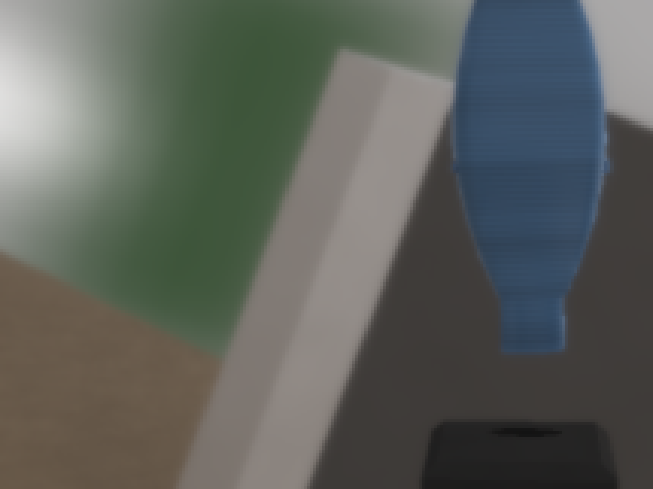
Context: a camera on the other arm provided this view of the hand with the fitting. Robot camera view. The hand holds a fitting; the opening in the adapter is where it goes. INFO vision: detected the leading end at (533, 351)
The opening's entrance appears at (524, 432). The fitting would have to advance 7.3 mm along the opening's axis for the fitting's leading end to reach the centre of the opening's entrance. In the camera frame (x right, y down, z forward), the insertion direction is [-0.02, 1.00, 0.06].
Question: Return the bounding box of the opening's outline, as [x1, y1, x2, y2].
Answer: [488, 428, 560, 436]
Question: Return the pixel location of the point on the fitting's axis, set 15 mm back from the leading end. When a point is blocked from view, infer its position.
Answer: (529, 177)
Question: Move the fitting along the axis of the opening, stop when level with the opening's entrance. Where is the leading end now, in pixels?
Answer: (531, 435)
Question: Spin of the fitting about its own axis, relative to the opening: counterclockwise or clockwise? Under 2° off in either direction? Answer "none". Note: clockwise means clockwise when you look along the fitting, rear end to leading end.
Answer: counterclockwise
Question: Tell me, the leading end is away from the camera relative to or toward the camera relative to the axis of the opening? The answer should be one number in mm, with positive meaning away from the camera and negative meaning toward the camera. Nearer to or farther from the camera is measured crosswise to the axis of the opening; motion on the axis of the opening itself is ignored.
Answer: -1
